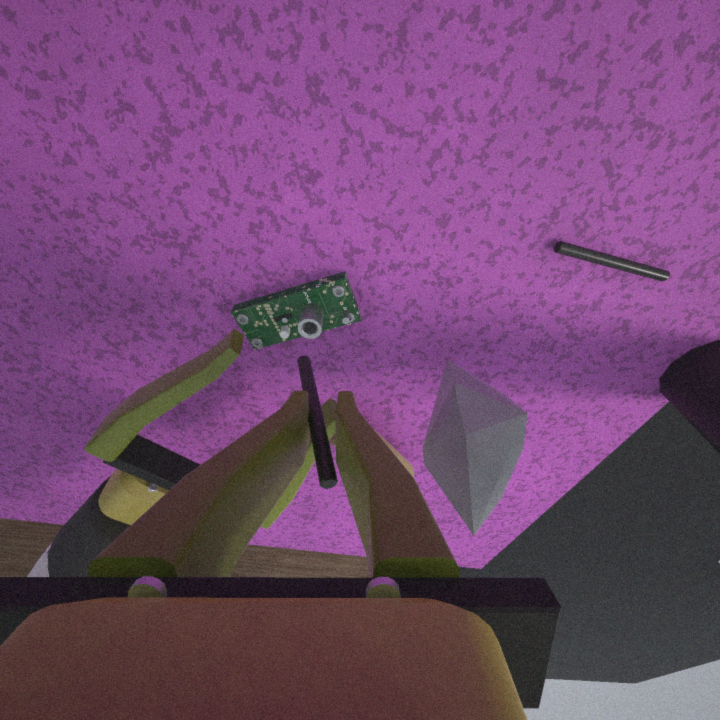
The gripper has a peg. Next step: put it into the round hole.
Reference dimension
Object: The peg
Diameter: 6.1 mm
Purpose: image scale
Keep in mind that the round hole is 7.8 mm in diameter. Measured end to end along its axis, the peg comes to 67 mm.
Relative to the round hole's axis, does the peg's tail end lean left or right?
Right
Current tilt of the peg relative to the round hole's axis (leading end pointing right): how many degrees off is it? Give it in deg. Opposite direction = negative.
-13.7
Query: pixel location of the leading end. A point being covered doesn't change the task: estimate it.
(303, 359)
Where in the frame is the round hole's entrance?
(309, 329)
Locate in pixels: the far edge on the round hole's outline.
(308, 334)
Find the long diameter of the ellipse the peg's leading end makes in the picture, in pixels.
11 px
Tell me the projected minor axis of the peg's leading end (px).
8 px
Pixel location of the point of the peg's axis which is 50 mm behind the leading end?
(320, 443)
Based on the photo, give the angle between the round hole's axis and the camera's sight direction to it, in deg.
34.1°
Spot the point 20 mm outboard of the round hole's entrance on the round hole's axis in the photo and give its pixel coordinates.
(305, 351)
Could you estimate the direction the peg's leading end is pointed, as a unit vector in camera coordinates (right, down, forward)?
[-0.24, -0.61, 0.75]
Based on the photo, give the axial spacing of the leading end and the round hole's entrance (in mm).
26 mm
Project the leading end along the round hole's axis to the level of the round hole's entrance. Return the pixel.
(309, 328)
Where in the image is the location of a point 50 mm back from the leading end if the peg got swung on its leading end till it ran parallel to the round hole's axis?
(286, 445)
